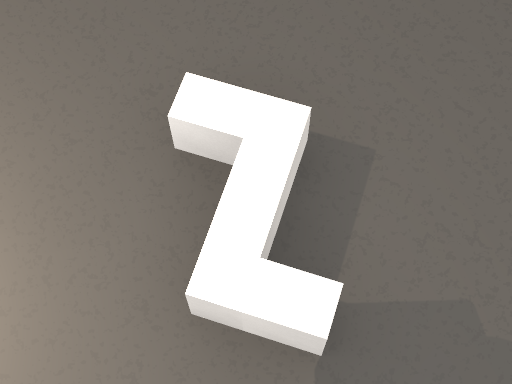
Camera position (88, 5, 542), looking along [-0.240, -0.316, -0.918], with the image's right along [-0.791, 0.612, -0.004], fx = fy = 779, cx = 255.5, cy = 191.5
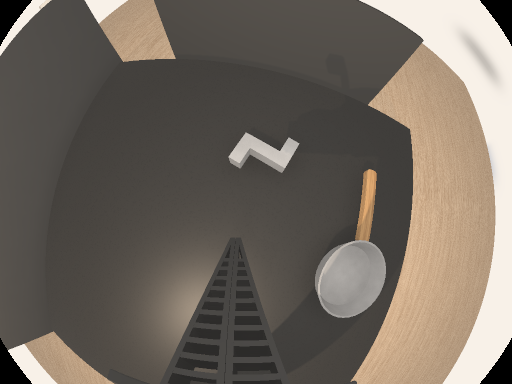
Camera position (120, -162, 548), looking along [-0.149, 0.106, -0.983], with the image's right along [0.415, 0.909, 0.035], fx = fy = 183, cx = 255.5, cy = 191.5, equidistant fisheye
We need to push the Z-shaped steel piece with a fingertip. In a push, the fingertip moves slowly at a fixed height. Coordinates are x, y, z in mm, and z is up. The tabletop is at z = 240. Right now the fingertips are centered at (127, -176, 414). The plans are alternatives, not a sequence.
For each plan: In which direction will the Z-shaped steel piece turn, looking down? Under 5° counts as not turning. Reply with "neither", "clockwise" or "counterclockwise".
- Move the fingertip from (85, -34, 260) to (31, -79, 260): neither
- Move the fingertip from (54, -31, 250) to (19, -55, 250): counterclockwise
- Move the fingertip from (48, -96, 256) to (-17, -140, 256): clockwise
